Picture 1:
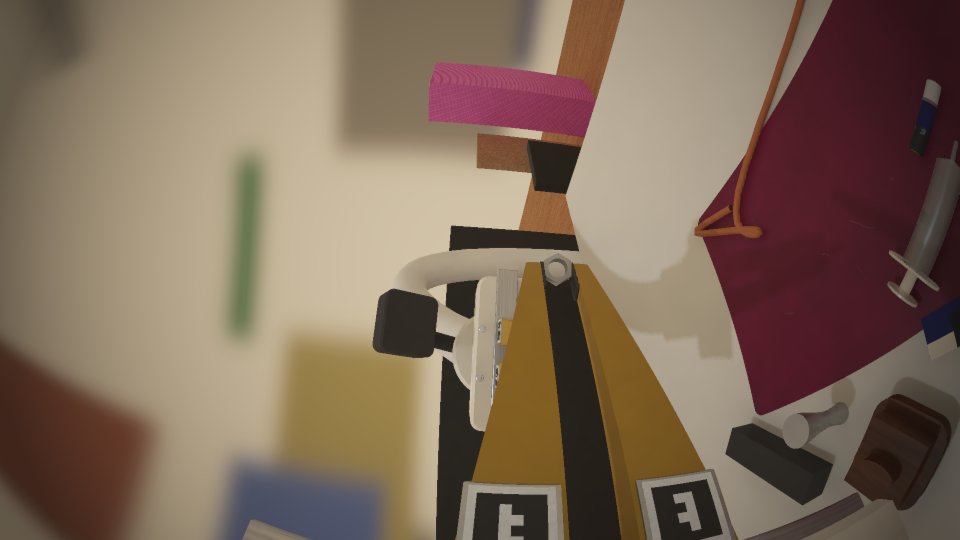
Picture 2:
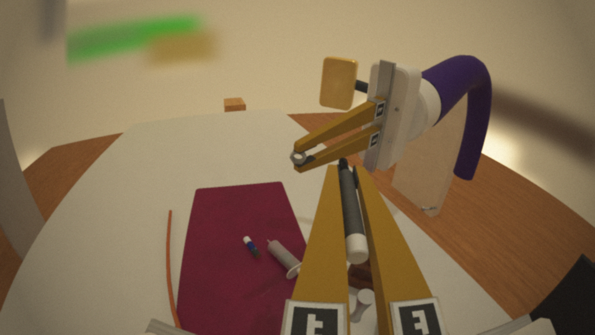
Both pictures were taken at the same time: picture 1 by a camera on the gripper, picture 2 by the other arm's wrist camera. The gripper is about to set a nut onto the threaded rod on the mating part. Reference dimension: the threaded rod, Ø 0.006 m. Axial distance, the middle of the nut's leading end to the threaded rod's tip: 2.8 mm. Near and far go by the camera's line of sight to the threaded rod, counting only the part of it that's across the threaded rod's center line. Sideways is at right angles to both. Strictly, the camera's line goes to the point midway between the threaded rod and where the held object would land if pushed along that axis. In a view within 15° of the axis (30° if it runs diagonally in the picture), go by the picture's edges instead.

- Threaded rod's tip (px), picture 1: (548, 353)
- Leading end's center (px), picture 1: (555, 271)
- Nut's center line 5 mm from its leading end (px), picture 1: (557, 268)
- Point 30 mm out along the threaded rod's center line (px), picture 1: (573, 351)
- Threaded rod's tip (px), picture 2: (342, 161)
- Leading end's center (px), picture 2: (297, 158)
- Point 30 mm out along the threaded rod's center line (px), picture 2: (339, 143)
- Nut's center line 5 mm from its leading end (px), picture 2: (298, 154)
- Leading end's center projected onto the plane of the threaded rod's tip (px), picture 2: (297, 160)
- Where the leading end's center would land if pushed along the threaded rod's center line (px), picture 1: (554, 272)
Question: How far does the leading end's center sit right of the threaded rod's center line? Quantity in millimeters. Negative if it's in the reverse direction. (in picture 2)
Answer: -29.7
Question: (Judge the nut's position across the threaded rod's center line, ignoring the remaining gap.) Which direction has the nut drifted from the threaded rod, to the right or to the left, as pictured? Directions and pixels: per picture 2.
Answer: It has drifted to the left.
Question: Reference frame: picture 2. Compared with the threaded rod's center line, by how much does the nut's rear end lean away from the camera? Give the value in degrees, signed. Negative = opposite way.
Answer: -6
